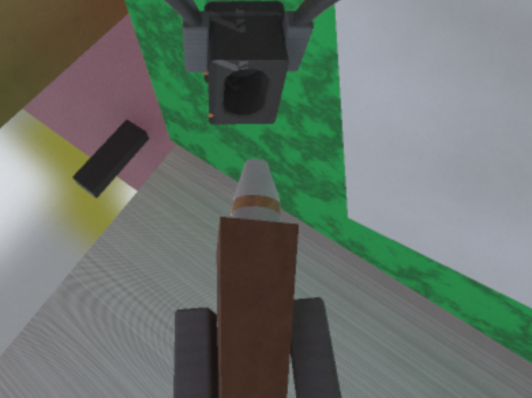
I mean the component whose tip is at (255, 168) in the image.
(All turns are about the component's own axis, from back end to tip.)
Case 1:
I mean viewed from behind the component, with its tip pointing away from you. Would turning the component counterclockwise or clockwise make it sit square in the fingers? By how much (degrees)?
16° counterclockwise
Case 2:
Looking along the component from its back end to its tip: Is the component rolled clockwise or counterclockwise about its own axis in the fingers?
Clockwise
